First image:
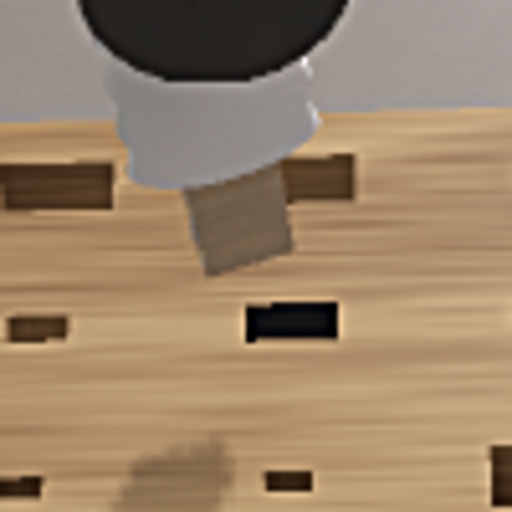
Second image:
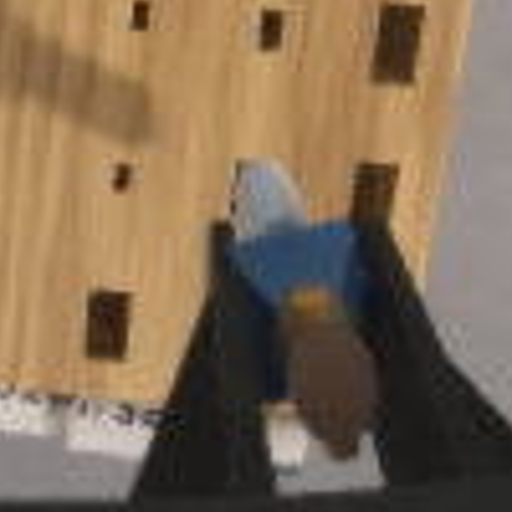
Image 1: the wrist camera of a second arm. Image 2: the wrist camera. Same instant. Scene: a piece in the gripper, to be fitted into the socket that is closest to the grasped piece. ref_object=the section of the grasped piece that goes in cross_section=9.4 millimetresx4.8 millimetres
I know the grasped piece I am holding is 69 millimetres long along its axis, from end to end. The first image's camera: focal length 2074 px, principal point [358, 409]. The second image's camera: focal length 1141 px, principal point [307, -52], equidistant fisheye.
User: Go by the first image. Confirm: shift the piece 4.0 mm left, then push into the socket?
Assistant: No. That move goes the wrong way. Swing the piece's back end 3° right, pivoting on its tip. Twist it 19° clockwise, as seen from its back end. Shift the piece 4.0 mm right. Then slide it straight in.
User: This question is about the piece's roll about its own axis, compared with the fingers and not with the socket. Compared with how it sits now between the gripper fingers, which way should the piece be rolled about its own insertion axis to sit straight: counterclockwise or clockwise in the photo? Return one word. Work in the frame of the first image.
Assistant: clockwise
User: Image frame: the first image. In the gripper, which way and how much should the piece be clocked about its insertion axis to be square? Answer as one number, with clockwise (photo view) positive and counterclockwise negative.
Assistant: 12°
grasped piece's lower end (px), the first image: [244, 249]
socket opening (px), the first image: [291, 321]
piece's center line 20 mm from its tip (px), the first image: [215, 108]
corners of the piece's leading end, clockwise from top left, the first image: [197, 247], [279, 221], [292, 252], [209, 278]
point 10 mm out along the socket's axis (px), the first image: [284, 259]
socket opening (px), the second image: [248, 190]
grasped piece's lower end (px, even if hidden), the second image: [258, 191]
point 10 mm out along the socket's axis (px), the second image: [254, 212]
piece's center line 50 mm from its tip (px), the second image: [305, 314]
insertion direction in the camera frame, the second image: [-0.14, -0.13, 0.98]
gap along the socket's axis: 11.6 mm
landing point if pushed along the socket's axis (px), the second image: [251, 168]
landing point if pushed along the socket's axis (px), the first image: [253, 322]
